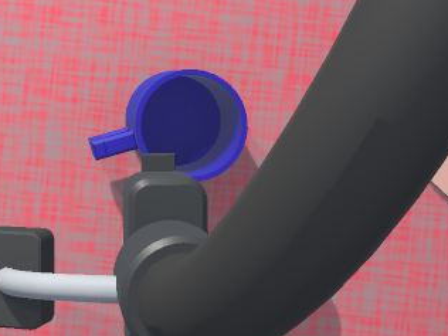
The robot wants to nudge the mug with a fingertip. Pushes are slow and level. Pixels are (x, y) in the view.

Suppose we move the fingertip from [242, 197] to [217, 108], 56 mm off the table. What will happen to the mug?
It slides, and turns counterclockwise by about 50° (seen from above).
